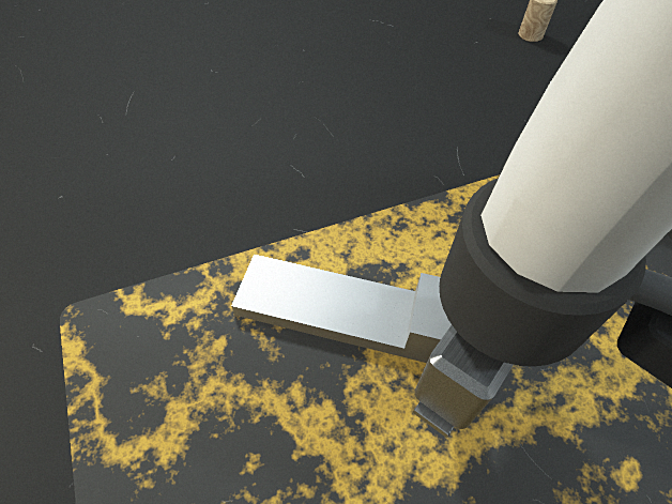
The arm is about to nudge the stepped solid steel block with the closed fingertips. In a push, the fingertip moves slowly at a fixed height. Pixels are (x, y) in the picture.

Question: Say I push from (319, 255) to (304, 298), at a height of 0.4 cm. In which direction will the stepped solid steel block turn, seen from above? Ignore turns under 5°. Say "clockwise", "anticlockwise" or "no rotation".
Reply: anticlockwise
